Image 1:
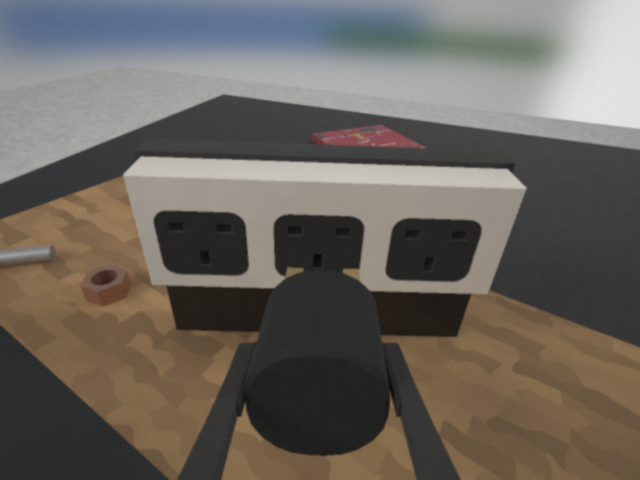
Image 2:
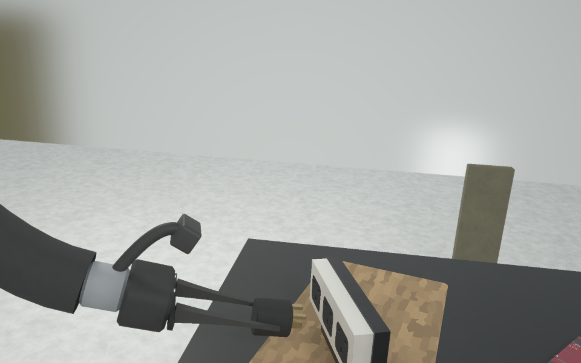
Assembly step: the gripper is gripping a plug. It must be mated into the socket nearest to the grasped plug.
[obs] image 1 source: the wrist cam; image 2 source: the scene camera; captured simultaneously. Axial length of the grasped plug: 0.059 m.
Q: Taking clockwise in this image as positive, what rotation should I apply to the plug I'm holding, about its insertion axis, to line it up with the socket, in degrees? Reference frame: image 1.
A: +2°
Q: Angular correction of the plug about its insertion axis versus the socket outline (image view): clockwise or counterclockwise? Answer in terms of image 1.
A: clockwise
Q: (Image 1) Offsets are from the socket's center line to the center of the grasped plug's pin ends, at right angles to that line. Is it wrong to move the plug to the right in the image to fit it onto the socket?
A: Yes
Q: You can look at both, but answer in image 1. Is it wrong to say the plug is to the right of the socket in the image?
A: No
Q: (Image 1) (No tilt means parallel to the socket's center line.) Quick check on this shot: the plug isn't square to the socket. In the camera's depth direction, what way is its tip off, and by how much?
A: Away from the camera, 8°
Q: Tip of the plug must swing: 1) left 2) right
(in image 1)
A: 1
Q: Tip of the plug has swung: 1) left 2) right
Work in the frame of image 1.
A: 2
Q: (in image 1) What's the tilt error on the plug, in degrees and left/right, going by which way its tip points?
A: 2° right
